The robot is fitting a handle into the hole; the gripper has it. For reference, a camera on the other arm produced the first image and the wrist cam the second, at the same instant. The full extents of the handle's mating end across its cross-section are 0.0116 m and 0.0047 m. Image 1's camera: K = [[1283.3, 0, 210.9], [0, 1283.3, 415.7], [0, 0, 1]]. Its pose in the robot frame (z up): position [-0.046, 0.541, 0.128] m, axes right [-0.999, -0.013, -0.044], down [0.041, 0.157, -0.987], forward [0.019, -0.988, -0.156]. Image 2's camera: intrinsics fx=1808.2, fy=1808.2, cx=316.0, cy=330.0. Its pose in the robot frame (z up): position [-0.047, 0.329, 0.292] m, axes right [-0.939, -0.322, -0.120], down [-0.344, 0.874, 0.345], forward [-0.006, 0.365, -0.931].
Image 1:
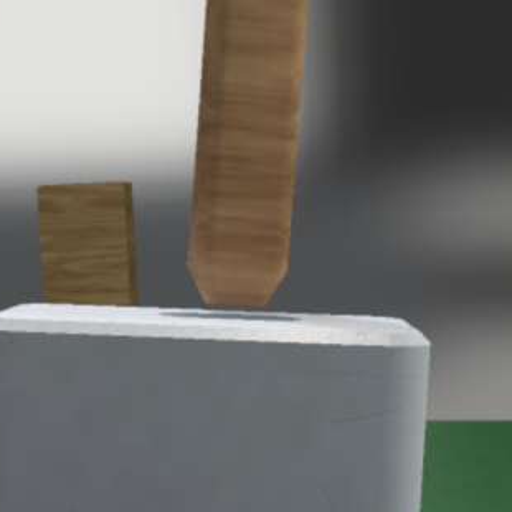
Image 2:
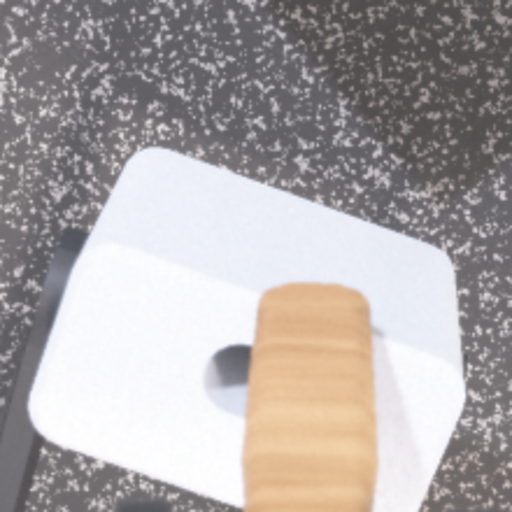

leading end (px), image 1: (234, 304)
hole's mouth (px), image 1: (229, 316)
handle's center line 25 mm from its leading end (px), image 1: (251, 79)
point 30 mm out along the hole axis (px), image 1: (240, 20)
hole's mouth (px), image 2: (272, 391)
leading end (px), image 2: (314, 294)
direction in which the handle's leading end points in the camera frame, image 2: [0.01, -0.37, 0.93]
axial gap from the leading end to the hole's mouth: 0.6 mm
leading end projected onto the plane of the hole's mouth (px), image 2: (314, 293)
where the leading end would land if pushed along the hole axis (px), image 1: (234, 309)
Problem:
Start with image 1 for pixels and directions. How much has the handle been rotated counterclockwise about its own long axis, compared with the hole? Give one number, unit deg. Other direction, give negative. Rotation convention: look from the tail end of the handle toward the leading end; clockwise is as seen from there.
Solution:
+19
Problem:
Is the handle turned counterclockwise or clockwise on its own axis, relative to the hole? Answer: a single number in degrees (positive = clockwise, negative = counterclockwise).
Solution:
-19
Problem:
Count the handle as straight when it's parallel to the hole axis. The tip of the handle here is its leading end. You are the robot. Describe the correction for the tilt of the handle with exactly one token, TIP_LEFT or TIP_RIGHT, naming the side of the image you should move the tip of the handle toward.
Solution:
TIP_RIGHT
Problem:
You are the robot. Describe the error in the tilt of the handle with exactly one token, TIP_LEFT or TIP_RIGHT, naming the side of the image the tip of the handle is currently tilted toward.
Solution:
TIP_LEFT
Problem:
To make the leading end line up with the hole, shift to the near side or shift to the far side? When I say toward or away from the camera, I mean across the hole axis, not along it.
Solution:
near side
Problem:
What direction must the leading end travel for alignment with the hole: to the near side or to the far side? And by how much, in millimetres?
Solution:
near side, 12.0 mm
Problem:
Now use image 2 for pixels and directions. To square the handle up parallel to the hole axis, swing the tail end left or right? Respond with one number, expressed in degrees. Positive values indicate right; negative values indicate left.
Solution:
-2
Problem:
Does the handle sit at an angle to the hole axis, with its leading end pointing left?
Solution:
yes
